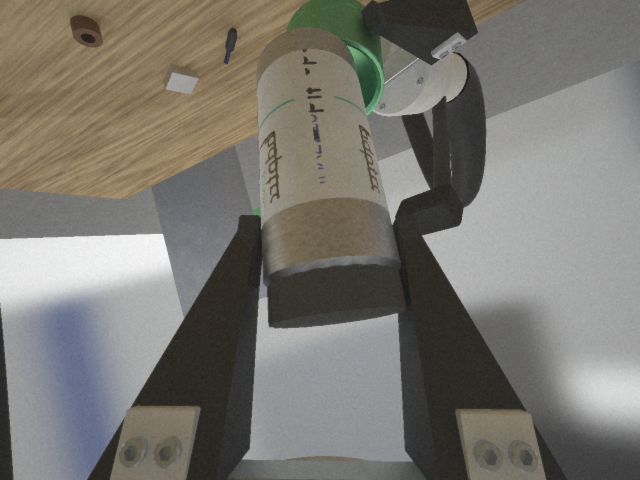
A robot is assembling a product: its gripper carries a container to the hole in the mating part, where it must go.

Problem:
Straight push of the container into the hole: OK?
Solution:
Not yet. Swing the container's back end 7 degrees to the left, pivoting on its leading end. Move the container 13.5 mm to the right and 15.2 mm away from the viewer. Then push it straight in.

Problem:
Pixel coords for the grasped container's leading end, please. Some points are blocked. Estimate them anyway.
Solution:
(306,77)

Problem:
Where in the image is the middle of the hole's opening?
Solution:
(332,90)

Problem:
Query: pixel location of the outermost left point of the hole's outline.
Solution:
(288,89)

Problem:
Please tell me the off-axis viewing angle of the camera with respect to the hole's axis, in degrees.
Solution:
40 degrees

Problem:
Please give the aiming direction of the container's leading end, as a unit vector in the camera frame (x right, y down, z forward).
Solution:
[-0.12, -0.92, 0.37]

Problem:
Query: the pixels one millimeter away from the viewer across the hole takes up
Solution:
1.6

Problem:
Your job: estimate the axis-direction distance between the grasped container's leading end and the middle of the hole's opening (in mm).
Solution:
9.2 mm

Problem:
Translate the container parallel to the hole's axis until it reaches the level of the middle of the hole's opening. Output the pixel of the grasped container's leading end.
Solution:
(307,63)

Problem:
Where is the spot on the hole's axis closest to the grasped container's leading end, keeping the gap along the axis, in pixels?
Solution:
(332,103)
